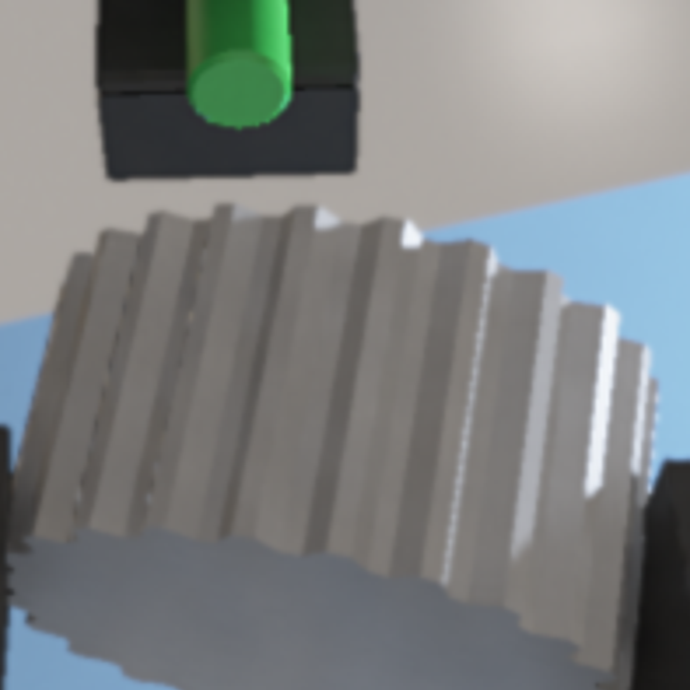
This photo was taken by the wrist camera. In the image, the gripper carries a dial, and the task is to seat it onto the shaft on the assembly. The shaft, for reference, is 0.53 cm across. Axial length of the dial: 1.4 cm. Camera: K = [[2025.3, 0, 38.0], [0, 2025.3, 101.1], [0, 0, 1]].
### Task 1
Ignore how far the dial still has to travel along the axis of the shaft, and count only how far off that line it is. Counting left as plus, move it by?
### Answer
5 mm
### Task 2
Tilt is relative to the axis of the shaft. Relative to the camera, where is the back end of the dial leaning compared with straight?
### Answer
Away from the camera
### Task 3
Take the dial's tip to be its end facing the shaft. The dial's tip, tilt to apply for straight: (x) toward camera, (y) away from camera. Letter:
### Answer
y
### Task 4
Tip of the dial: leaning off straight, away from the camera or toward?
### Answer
Toward
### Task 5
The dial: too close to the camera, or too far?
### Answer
Too far
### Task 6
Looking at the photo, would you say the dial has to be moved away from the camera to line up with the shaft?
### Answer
No
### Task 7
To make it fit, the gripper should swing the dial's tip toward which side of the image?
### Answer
Left
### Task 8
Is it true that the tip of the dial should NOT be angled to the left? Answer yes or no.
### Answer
no
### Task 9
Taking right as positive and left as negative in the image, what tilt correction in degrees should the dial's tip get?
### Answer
-13°
